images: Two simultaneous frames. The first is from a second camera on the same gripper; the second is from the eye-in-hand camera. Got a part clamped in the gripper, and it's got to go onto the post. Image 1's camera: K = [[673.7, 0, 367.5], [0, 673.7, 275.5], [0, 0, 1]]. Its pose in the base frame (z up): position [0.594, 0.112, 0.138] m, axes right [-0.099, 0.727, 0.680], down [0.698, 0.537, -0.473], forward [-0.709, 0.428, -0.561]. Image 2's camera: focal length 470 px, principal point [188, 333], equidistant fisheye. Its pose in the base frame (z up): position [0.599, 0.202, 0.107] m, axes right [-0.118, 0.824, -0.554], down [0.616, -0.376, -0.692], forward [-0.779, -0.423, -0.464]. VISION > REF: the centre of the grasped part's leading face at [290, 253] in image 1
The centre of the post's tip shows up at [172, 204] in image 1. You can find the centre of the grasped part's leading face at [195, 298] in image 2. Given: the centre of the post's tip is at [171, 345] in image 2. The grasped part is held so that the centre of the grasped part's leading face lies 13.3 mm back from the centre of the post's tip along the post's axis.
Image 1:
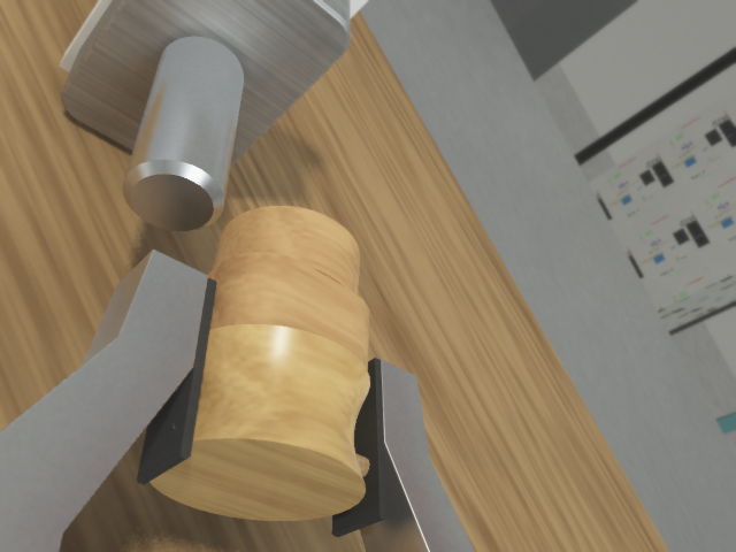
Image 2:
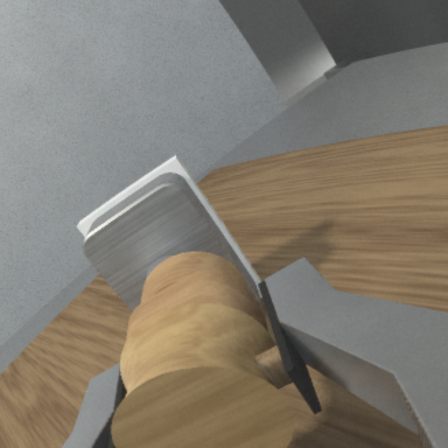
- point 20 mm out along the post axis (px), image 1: [155, 279]
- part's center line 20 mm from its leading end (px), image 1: [277, 339]
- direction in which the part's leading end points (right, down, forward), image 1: [0.04, -0.79, 0.62]
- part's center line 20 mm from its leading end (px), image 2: [198, 345]
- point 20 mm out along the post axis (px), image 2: [170, 386]
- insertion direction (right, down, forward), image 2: [-0.02, -0.55, 0.84]
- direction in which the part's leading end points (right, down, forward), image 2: [-0.02, -0.60, 0.80]
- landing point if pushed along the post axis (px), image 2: [193, 275]
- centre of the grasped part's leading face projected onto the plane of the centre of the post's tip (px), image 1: [293, 205]
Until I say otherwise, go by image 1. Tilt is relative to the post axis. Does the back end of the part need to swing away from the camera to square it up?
No
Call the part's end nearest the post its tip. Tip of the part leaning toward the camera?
Yes
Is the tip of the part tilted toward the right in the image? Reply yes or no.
yes
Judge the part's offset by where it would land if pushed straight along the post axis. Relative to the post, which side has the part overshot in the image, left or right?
Right
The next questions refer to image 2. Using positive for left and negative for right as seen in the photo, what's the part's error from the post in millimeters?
-7 mm
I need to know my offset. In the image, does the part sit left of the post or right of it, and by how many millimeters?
Right of it, 7 mm
